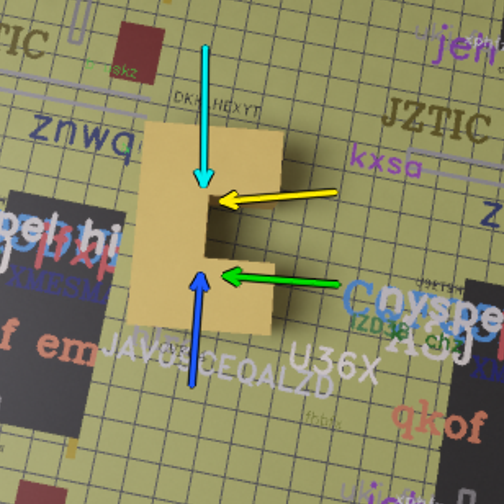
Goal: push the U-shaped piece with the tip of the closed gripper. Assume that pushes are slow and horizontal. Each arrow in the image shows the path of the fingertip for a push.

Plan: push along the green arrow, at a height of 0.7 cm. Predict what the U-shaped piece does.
It slides, and turns clockwise by about 20° (seen from above).

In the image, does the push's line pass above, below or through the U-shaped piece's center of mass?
Below it

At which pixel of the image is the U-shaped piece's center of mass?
(200, 229)

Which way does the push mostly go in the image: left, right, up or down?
left

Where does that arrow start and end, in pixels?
From (337, 284) to (225, 275)
